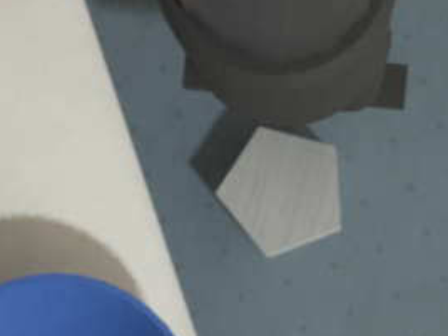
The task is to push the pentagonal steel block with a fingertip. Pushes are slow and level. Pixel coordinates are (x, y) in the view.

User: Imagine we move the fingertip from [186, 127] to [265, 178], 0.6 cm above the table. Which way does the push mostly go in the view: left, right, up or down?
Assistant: right

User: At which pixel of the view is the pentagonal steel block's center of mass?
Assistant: [285, 192]

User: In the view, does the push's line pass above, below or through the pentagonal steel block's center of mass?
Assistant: Through it

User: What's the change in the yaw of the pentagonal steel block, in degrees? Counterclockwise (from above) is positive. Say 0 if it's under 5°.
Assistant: 0
